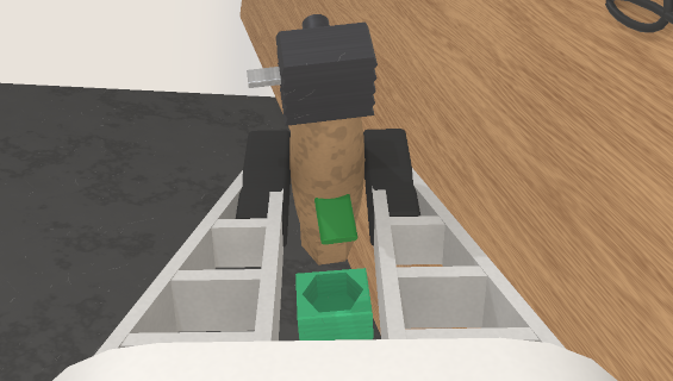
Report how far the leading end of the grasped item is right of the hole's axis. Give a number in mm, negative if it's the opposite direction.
0

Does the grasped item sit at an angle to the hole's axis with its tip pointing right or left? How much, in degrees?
Left, 1°

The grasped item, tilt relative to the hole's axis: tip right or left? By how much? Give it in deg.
Left, 1°

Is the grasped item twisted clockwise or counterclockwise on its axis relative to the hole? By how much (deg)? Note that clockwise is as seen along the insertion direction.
Counterclockwise, 4°

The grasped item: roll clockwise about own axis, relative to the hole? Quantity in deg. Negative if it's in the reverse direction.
-4

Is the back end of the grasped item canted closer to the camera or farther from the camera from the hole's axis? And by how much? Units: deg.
Closer, 21°

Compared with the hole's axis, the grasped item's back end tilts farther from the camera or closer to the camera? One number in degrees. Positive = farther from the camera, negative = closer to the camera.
-21

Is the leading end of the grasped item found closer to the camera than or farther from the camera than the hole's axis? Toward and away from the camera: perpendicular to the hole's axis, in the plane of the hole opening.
Farther

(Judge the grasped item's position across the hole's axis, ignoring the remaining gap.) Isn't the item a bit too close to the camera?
No

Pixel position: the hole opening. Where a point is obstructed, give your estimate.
[332, 291]

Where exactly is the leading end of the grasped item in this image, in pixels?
[328, 243]

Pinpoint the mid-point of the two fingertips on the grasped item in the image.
[327, 144]

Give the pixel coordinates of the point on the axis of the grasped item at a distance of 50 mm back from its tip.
[326, 109]

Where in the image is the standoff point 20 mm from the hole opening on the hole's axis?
[328, 226]

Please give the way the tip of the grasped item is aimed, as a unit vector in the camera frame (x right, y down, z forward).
[0.01, 0.63, 0.78]

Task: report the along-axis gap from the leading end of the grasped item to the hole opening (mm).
13 mm

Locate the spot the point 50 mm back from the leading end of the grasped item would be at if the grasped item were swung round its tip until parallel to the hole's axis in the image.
[315, 51]

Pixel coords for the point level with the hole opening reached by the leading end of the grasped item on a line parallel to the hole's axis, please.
[331, 285]

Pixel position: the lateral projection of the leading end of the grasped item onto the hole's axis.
[330, 249]

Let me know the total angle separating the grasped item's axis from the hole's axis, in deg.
21°
